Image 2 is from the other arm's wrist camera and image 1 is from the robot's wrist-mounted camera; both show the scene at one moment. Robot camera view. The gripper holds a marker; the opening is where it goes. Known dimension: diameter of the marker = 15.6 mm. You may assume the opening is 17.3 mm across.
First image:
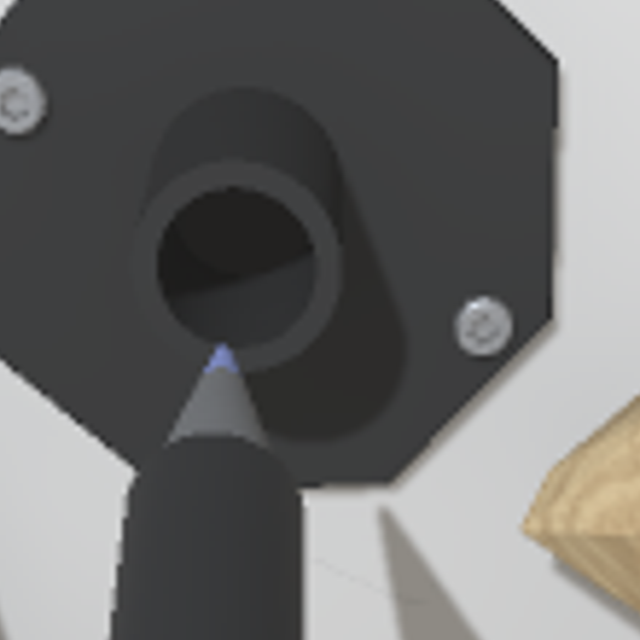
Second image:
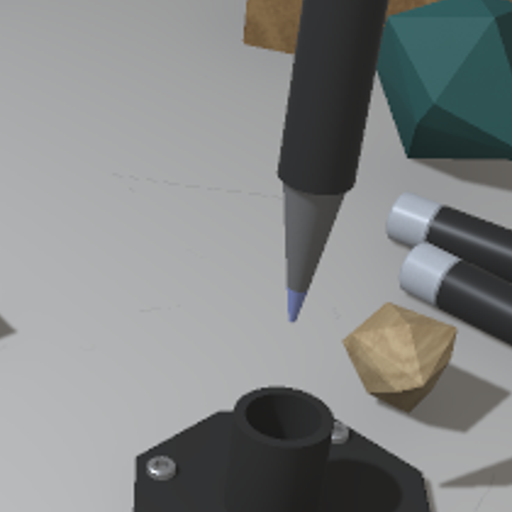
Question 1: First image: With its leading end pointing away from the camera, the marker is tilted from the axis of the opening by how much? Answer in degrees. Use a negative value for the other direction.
-1

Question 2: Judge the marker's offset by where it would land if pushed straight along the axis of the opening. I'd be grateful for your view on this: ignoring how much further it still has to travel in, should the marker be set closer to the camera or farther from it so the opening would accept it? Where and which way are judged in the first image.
farther

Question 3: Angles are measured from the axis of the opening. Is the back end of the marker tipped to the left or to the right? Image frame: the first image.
right

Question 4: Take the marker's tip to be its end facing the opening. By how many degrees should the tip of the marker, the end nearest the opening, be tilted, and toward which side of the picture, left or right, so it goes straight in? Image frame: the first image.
2° to the right
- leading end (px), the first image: (223, 353)
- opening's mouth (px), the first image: (236, 269)
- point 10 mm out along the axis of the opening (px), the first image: (232, 305)
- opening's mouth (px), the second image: (283, 416)
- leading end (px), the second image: (292, 320)
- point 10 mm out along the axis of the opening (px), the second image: (288, 379)
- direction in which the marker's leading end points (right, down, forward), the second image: [-0.11, 0.79, 0.60]
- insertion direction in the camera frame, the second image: [-0.08, 0.78, 0.62]
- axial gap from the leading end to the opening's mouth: 25.3 mm
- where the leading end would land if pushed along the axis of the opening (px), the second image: (279, 416)
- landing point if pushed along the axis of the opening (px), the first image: (235, 260)

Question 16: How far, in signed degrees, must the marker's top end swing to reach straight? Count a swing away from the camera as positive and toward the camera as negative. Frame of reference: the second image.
-2°

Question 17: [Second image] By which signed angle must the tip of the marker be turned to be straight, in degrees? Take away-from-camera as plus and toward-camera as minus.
+2°
